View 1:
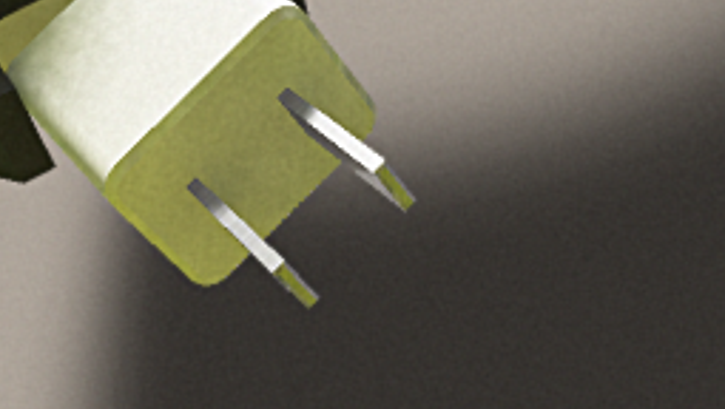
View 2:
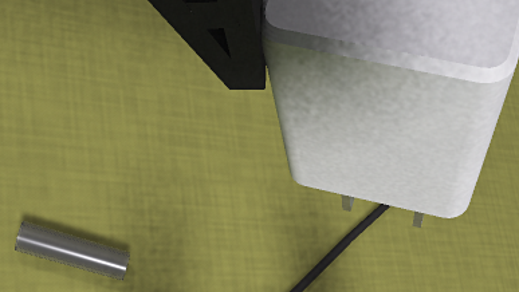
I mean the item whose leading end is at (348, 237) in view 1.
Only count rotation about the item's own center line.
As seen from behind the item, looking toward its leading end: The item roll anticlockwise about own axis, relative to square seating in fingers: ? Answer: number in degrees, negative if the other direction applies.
-17
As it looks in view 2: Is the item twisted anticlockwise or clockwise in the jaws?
Clockwise
